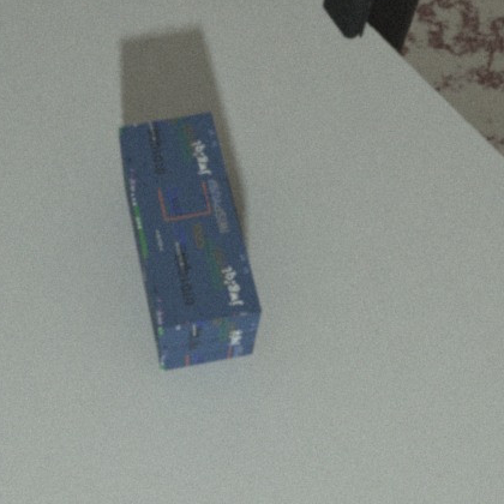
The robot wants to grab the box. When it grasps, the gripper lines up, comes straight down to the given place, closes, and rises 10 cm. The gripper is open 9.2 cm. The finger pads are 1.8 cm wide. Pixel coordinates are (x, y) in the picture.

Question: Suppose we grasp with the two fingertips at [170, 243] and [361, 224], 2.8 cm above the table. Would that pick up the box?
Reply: No.
